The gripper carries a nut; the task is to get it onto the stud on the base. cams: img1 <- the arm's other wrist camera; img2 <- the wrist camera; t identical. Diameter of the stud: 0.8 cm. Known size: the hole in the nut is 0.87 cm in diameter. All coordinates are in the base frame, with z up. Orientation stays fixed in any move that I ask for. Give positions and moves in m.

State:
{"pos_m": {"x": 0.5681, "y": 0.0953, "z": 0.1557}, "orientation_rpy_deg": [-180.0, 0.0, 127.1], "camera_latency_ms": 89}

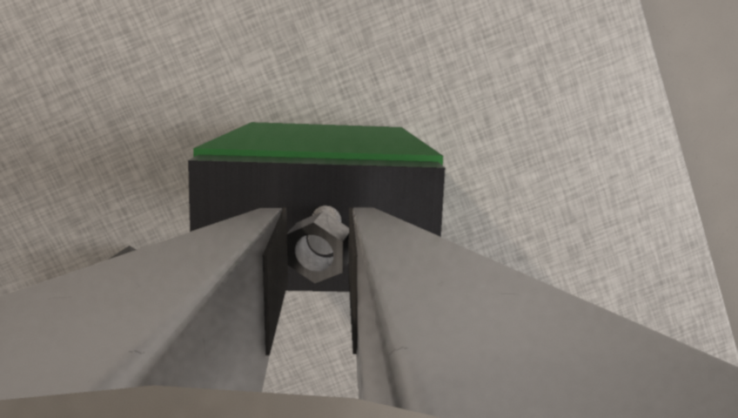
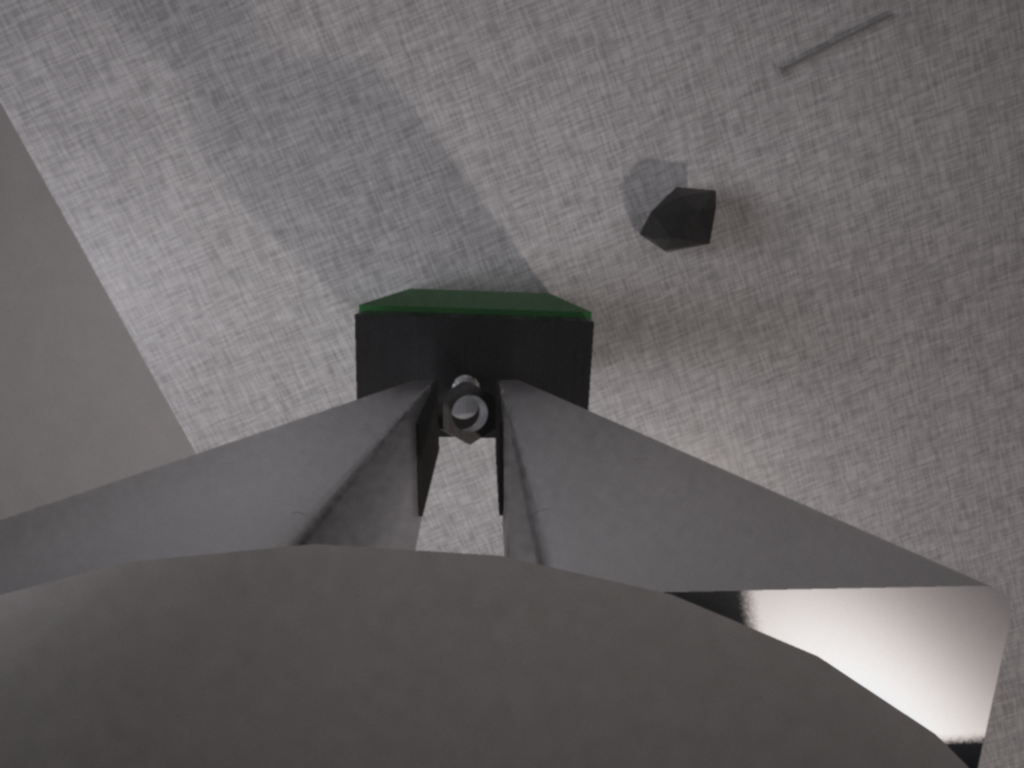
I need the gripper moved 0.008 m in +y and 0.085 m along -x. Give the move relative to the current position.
{"x": -0.0850, "y": 0.0080, "z": 0.0000}
